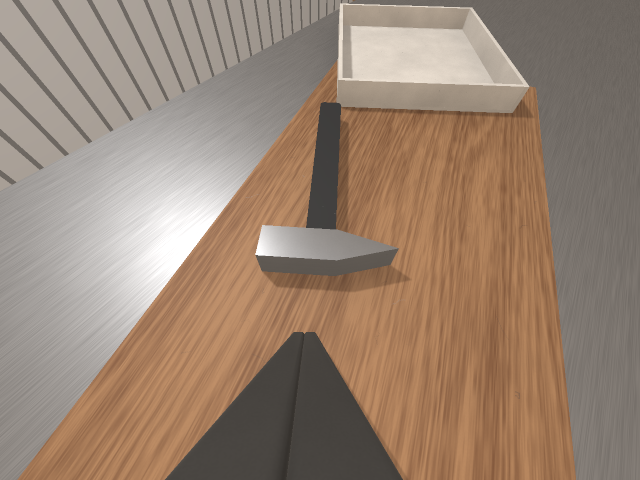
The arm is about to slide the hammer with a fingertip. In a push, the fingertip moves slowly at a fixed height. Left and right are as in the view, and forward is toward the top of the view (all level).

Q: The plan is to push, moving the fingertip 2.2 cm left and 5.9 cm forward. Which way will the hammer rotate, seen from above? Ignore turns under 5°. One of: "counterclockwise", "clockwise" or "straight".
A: clockwise

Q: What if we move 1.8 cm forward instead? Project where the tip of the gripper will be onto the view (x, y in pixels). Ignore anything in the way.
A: (305, 306)

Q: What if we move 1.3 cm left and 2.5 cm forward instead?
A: (282, 293)
